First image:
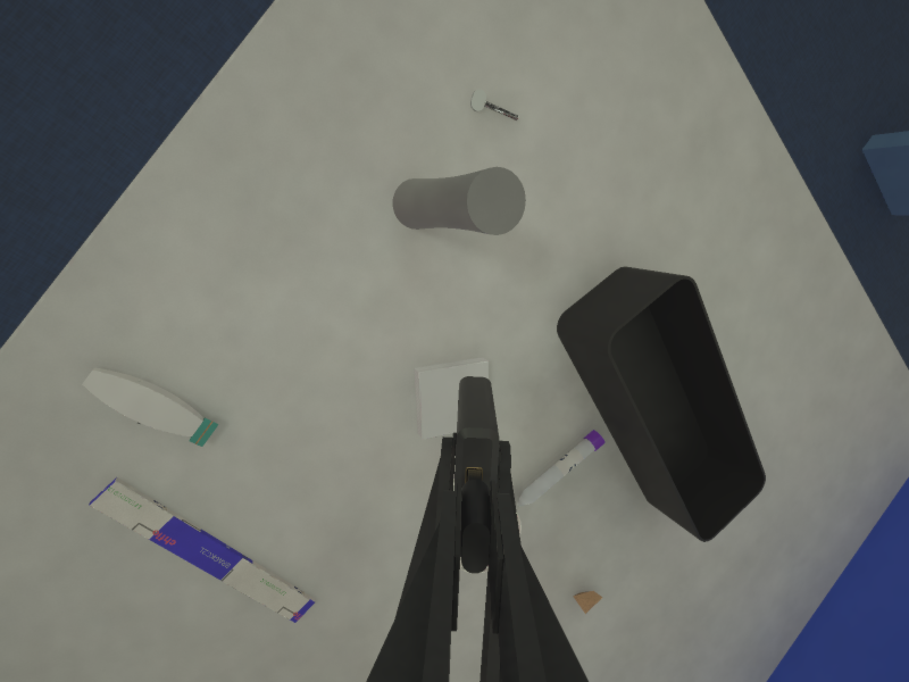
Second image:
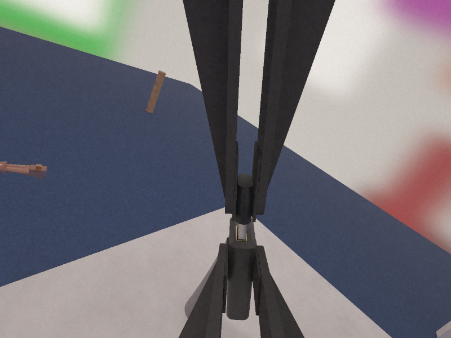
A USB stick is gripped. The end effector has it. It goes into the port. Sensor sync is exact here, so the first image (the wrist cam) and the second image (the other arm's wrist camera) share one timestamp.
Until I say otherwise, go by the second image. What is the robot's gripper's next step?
It's lined up and straight, so push it straight in.
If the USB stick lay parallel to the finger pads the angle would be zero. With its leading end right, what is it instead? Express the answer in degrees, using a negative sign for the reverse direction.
0
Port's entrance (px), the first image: (473, 485)
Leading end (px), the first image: (473, 485)
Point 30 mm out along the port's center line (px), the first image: (474, 540)
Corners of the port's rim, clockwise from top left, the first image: (466, 468), (481, 468), (479, 501), (465, 501)
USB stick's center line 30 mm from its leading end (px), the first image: (475, 541)
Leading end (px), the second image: (241, 232)
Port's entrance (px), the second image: (241, 233)
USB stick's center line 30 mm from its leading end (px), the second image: (244, 185)
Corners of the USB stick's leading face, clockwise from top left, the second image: (237, 226), (245, 226), (246, 240), (237, 239)
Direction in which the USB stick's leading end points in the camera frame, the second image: [-0.03, 0.92, 0.40]
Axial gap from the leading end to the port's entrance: 0 mm
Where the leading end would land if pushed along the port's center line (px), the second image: (241, 233)
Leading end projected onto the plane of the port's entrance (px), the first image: (473, 485)
